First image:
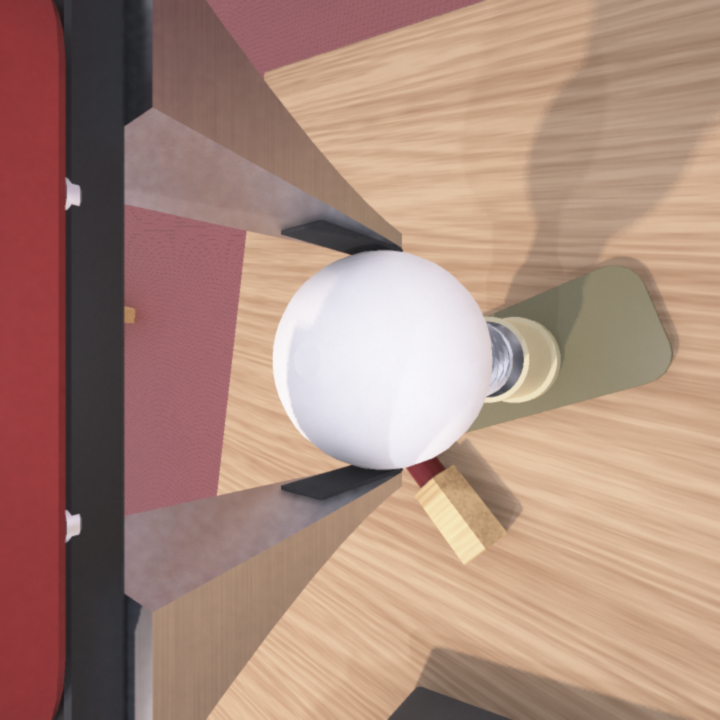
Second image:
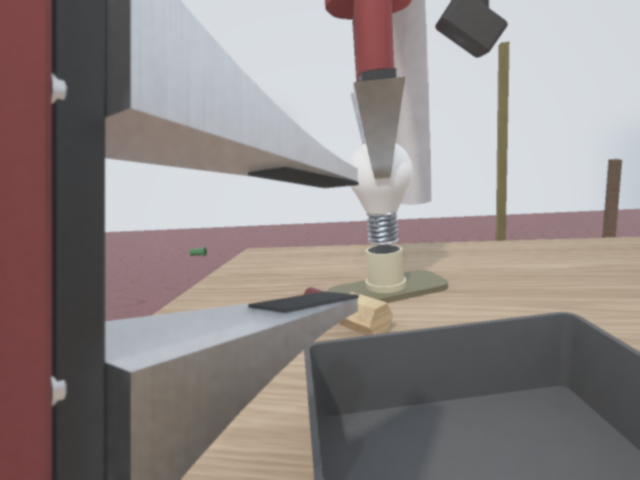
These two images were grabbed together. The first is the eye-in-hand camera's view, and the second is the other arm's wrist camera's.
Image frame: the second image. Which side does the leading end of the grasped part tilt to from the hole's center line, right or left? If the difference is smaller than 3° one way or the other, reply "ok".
ok
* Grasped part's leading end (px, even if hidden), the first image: (477, 360)
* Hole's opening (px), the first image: (485, 359)
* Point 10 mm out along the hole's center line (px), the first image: (473, 359)
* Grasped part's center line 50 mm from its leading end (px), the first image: (397, 360)
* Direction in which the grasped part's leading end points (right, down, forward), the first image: [0.61, 0.00, 0.79]
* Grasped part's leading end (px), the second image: (383, 241)
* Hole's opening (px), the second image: (383, 249)
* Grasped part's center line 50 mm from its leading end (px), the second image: (380, 181)
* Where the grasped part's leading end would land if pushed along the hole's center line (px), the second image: (383, 249)
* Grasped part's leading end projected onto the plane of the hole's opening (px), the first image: (485, 360)
